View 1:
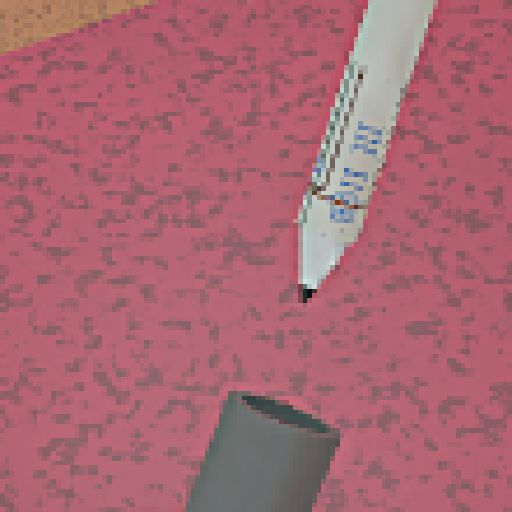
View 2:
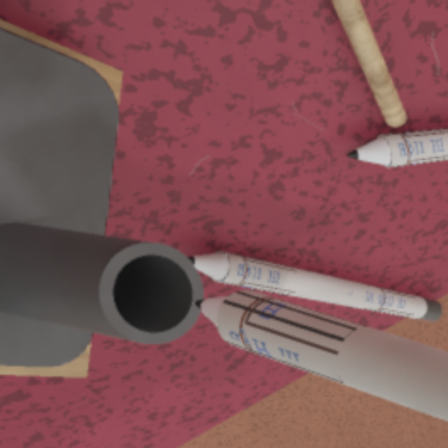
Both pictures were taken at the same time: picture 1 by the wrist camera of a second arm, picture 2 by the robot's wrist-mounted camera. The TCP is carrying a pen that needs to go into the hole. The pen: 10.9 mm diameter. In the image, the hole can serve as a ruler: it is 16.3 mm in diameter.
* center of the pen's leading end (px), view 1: (303, 302)
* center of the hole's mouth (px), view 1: (285, 414)
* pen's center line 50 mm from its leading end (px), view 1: (393, 29)
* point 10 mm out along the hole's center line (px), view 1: (306, 361)
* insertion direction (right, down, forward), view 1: [-0.37, 0.93, 0.08]
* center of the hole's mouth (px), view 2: (154, 294)
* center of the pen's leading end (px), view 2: (197, 302)
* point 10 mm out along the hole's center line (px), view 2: (188, 300)
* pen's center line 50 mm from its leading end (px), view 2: (394, 368)
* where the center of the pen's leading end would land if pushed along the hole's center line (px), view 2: (131, 290)
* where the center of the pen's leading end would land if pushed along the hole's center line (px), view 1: (263, 403)
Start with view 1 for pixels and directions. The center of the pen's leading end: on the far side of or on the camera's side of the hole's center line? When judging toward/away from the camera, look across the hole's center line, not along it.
far side
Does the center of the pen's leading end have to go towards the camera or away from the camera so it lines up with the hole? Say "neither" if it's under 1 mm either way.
towards
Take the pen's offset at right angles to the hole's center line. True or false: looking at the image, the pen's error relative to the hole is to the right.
False
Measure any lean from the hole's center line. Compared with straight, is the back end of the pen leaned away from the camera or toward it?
Toward the camera
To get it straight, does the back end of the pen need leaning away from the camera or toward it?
Away from the camera
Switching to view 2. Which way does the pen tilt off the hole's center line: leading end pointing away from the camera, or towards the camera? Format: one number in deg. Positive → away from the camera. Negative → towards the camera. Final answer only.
0.9
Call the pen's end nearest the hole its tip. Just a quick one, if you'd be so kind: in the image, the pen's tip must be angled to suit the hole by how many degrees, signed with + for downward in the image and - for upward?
+5.7°
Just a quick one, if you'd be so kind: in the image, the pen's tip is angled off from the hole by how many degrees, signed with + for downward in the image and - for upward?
-5.7°
